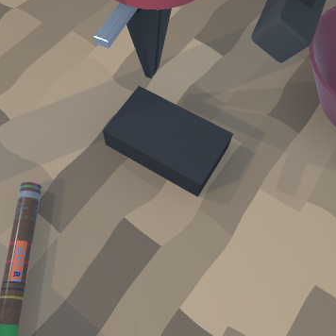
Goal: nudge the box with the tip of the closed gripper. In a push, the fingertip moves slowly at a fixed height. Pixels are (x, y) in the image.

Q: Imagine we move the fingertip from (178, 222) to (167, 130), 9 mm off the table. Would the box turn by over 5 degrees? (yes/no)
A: yes
